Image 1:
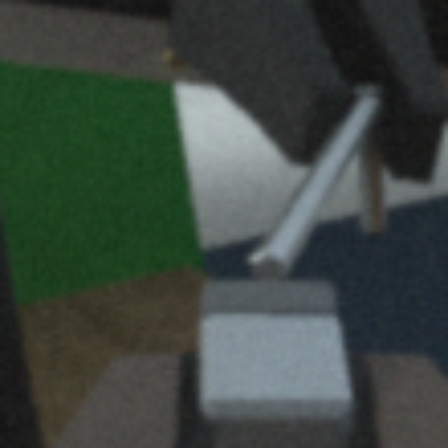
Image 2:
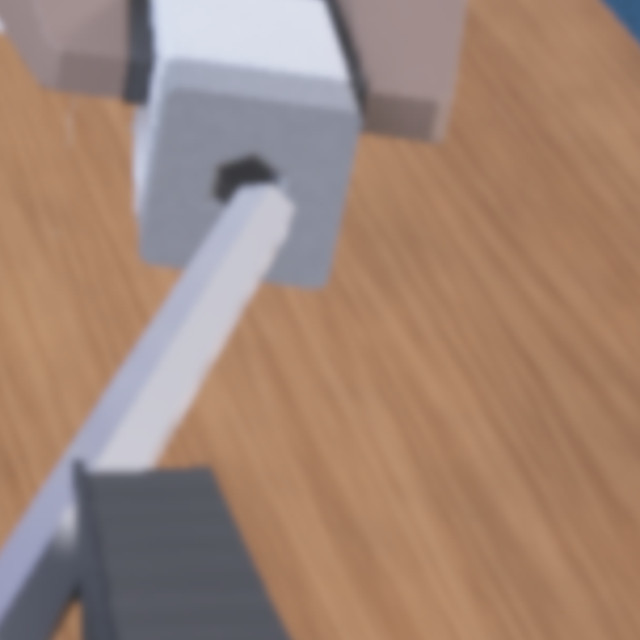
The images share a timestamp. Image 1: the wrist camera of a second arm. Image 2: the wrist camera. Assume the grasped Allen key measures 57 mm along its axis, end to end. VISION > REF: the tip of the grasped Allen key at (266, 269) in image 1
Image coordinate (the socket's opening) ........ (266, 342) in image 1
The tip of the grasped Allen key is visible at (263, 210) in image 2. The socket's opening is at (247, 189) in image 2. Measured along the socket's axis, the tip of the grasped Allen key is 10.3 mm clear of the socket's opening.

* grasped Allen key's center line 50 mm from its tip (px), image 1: (361, 115)
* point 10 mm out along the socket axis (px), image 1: (263, 298)
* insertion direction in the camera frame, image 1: [0.00, 0.51, -0.86]
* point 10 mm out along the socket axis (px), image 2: (258, 255)
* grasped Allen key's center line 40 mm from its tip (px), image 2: (72, 521)
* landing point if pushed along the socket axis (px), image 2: (251, 145)
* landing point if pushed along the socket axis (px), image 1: (270, 313)

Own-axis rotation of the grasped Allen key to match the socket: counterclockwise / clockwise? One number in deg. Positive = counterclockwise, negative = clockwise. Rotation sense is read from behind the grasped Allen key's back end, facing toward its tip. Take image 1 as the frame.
5

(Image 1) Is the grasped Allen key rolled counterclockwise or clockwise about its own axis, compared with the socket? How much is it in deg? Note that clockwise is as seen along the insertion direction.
clockwise, 5°

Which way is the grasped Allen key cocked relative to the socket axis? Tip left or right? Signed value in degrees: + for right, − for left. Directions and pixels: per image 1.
-17

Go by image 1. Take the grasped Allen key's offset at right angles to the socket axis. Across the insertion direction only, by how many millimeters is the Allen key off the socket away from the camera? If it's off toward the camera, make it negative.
-3 mm

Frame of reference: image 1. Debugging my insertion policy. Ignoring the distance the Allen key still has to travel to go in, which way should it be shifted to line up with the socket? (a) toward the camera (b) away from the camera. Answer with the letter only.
b
